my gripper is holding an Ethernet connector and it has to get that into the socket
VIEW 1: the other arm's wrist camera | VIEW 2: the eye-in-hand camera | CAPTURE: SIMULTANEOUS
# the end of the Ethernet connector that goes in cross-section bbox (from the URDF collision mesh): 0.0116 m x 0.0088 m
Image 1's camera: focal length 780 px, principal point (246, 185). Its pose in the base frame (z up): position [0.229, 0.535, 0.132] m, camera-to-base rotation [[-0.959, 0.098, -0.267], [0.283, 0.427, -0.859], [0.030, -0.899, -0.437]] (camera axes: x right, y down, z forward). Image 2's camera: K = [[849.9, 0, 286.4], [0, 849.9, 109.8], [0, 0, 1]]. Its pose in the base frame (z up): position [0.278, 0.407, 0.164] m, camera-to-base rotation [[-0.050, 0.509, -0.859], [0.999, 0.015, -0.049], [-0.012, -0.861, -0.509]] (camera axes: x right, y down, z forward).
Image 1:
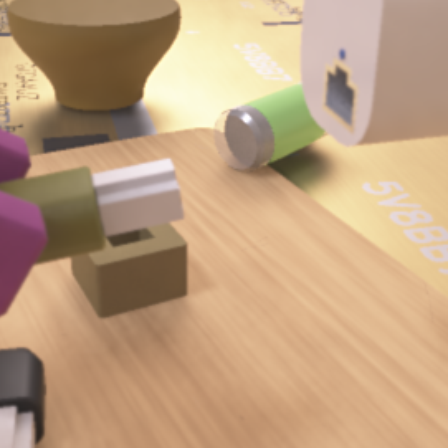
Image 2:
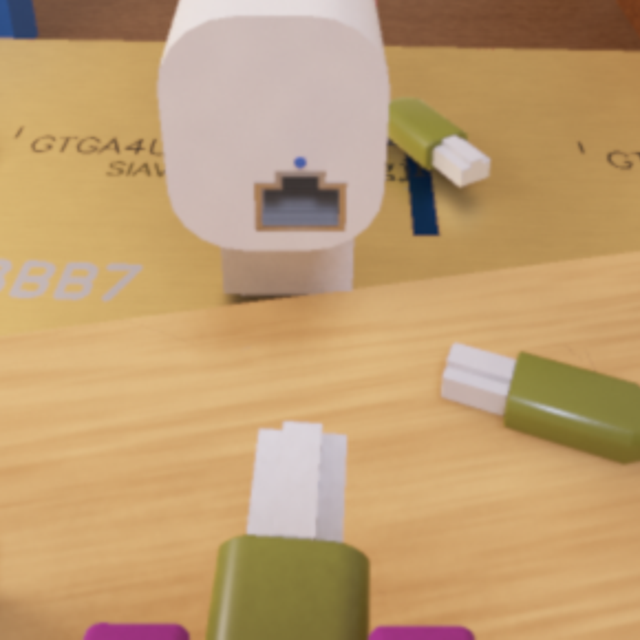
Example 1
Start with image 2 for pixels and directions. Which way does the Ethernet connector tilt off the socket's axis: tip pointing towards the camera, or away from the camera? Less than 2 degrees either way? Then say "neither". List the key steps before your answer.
Tip at (303, 444)
20 mm back along its center line: (290, 602)
If it were straight, that would be at (303, 591)
The difference has a component of 13.8 px away from the camera
At about 4.9 px/mm, that's 13.8 / 4.9 = 2.8 mm
Its back end leans asin(2.8 / 20) = 8° that way, so its tip points towards the camera
So: Towards
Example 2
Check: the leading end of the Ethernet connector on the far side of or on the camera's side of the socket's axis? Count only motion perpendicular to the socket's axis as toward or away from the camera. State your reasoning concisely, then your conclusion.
Image 2: tip at (303, 444), socket at (300, 207)
Image 1: tip at (177, 189), socket at (339, 98)
Let g be the gap along the axis, d the offset away from image 2's camera, and s the offset to the right in image 2
s ≈ 0.4 mm
In image 2 it looks 31.9 mm out along the axis: 0.6 g + 0.8 d = 31.9
In image 1 it looks 31.6 mm out along the axis: 0.91 g + 0.15 d - 0.39 s = 31.6
Solving: g = 32.3 mm, d = 15.6 mm
So: Far side
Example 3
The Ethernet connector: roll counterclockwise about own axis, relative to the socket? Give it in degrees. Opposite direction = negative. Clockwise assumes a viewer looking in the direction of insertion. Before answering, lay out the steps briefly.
Across its tip, its midline runs from (260, 441) to (346, 447)
Matched to the socket, that would run from (260, 441) to (346, 447)
So it's rolled about 0°
So: 0
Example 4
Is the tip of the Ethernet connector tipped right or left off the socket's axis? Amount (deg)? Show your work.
Tip at (303, 444)
20 mm back along its center line: (290, 602)
If it were straight, that would be at (303, 591)
The difference has a component of 12.8 px left
At about 8.62 px/mm, that's 12.8 / 8.62 = 1.5 mm
Its back end leans asin(1.5 / 20) = 4° that way, so its tip points right
So: 4 degrees right
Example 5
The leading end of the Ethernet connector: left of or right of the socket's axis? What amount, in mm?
0.4 mm right
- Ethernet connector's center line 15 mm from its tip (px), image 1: (98, 206)
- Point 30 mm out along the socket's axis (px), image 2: (300, 348)
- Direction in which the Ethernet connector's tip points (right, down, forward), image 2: [0.09, -0.62, 0.78]
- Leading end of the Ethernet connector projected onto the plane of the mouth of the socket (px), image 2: (302, 280)
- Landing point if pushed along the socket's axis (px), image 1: (333, 171)
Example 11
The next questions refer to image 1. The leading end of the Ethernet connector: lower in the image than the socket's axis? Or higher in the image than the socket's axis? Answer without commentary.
Lower
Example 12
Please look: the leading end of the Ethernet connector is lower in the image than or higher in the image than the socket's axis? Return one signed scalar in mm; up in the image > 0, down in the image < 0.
-14.2
